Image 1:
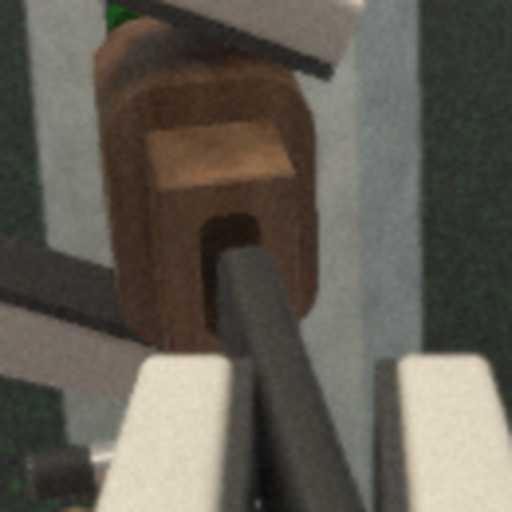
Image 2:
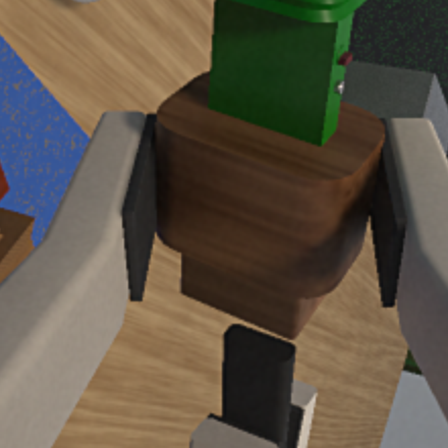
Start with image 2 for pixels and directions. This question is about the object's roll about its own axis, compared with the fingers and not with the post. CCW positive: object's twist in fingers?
-26°
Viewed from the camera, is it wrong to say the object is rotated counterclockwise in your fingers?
Yes
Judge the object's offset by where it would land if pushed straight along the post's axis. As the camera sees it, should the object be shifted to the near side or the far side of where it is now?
the near side
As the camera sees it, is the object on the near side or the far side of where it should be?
the far side
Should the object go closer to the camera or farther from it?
Closer
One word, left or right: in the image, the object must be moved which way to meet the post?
right
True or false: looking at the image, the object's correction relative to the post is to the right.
True
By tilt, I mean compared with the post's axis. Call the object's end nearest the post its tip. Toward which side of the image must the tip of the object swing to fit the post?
Right
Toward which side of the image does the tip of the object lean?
Left
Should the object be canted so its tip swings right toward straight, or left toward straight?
Right
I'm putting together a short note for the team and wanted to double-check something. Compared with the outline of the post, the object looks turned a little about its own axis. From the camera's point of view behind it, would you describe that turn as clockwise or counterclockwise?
Clockwise
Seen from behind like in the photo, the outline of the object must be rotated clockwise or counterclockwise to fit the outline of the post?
counterclockwise
